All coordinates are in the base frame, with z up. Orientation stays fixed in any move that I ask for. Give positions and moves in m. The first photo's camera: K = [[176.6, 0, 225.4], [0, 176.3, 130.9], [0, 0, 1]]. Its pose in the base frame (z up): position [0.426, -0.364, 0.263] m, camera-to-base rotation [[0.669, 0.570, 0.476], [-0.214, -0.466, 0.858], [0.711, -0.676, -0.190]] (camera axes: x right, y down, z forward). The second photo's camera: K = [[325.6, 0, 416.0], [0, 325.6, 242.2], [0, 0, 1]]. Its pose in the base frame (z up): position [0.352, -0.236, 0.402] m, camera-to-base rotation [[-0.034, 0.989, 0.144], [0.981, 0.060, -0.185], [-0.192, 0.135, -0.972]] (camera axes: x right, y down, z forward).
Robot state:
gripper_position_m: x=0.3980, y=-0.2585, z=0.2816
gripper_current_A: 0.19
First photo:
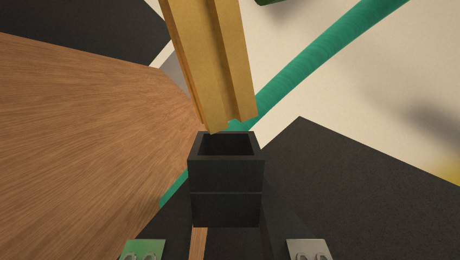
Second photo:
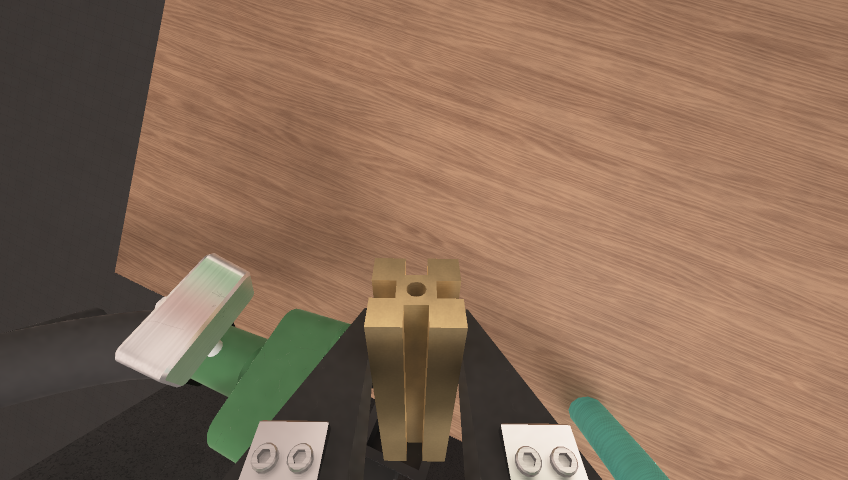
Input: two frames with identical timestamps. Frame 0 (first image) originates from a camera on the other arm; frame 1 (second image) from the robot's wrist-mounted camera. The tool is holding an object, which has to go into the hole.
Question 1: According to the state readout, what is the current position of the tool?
x=0.3980, y=-0.2585, z=0.2816
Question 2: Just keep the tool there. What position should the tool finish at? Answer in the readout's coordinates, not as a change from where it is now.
x=0.3980, y=-0.2585, z=0.2816
